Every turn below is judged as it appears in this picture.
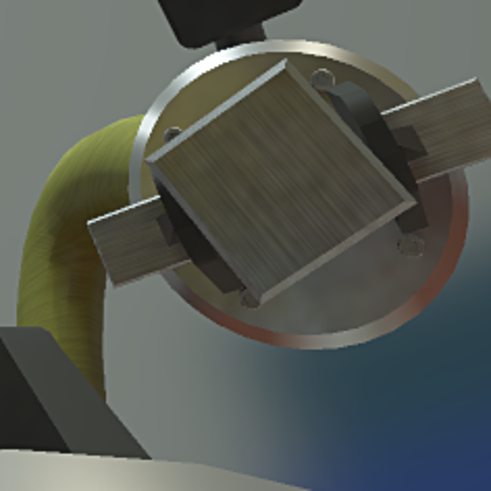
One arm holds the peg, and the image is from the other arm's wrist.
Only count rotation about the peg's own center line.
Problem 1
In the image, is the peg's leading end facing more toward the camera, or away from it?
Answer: Toward
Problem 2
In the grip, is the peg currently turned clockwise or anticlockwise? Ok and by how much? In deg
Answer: Anticlockwise, 14°
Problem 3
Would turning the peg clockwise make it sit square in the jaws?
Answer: Yes
